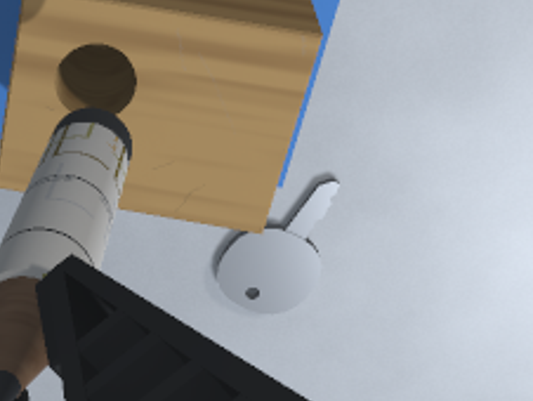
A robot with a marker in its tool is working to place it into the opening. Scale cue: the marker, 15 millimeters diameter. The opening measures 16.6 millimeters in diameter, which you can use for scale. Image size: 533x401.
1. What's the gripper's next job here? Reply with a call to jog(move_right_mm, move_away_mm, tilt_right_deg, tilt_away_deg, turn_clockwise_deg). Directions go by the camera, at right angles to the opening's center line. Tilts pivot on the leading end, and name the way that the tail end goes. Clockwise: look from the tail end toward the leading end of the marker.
jog(-0.9, -0.9, 5, 4, 0)
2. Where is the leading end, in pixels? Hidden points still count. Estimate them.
(92, 144)
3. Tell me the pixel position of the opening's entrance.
(95, 82)
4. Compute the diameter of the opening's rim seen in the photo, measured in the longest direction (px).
82 px
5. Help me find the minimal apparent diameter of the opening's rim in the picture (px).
76 px
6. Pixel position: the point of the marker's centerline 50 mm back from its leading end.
(47, 264)
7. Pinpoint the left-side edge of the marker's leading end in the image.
(57, 139)
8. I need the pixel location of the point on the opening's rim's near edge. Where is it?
(100, 43)
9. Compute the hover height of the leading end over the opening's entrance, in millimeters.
27.9 mm
